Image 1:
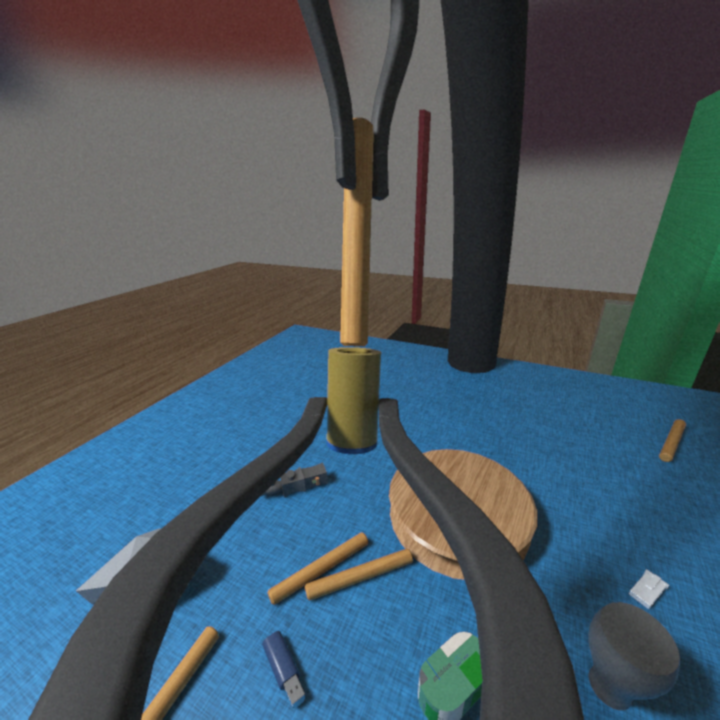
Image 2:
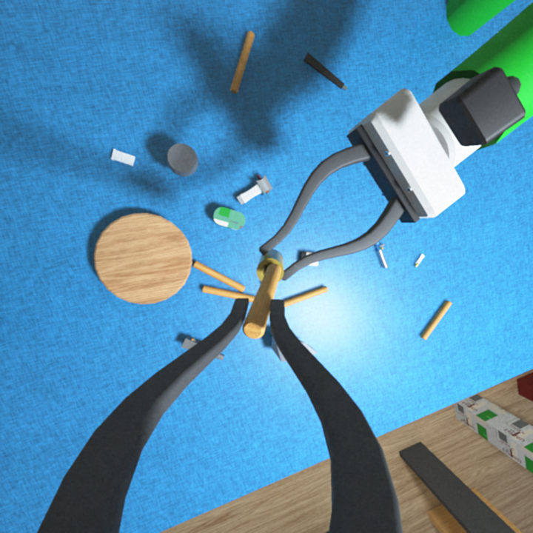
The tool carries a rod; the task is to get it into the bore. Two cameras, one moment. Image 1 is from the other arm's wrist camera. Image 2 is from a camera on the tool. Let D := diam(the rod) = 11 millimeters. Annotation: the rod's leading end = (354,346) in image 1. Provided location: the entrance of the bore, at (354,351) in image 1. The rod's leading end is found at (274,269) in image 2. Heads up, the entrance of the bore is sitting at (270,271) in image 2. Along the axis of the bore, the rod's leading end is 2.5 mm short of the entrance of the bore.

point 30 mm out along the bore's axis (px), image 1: (357,276)
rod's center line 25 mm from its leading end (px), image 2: (270,281)
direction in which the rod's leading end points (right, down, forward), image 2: [0.15, -0.33, 0.93]
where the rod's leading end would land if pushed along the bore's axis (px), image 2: (274,268)
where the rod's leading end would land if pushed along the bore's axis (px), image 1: (353,352)

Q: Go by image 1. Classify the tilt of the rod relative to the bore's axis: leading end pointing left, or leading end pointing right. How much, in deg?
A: 0.4 degrees right

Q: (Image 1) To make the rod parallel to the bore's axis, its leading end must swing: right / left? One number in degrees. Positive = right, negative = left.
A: -0.4

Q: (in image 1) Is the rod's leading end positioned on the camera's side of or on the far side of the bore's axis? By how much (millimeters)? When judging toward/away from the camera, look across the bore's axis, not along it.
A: 4.2 mm to the camera's side

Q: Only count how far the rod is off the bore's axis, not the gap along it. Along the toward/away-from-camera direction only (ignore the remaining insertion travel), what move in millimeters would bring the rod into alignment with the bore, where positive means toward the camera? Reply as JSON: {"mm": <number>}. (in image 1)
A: {"mm": -4.2}

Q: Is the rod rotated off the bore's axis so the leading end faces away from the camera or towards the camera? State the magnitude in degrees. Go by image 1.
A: 7.5 degrees towards

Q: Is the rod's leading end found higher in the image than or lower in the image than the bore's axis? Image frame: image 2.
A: higher

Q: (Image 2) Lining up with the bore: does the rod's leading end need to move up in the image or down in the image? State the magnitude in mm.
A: 2.4 mm down
